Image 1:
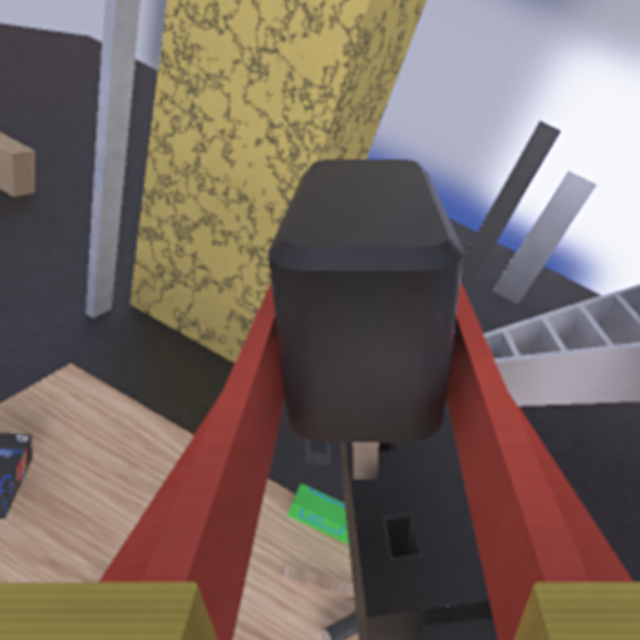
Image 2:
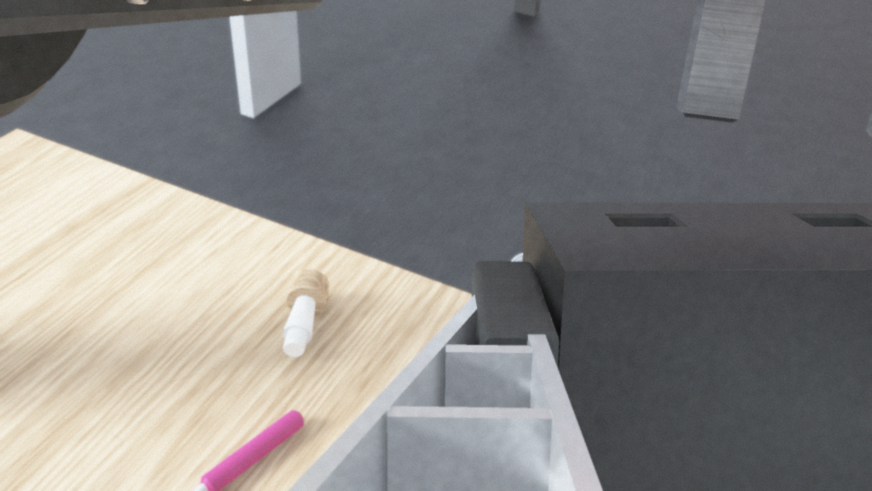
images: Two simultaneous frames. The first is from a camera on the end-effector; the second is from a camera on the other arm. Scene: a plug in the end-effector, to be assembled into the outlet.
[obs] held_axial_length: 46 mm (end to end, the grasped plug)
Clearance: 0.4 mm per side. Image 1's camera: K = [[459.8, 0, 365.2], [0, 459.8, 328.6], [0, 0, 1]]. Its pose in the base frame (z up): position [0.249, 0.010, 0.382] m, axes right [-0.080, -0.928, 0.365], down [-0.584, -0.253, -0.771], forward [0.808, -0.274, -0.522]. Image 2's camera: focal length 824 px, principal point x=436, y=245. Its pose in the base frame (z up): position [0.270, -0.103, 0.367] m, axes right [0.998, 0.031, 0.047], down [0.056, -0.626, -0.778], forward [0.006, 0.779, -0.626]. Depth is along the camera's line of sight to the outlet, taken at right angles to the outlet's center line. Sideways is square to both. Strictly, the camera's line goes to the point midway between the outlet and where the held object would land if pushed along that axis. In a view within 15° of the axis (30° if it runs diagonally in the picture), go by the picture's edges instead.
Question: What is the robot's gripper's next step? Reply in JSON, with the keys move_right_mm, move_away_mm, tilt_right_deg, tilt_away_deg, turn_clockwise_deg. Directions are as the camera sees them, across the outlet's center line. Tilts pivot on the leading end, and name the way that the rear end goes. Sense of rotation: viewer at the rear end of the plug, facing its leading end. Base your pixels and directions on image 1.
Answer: {"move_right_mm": 5.4, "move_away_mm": -6.8, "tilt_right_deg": 0, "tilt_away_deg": -6, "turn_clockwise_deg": -8}

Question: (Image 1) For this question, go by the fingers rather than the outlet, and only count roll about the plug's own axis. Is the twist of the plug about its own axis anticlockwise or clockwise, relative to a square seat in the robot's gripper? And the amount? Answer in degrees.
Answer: 0 degrees
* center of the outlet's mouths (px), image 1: x=391, y=482
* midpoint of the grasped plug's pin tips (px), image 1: x=365, y=422
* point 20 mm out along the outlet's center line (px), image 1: x=395, y=415
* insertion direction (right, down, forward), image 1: [0.00, 0.78, 0.62]
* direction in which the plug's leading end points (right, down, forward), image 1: [0.00, 0.84, 0.54]
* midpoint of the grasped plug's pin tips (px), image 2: x=802, y=129
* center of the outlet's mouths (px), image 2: x=741, y=220
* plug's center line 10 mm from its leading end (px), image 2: x=824, y=40
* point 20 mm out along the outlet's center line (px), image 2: x=763, y=37
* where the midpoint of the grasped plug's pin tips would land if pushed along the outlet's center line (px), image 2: x=790, y=210
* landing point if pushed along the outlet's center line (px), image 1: x=365, y=452

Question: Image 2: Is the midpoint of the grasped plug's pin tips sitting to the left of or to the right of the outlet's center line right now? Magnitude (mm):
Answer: right, 5 mm

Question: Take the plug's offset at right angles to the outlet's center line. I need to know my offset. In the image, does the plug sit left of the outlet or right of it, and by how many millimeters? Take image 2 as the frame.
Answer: Right of it, 5 mm
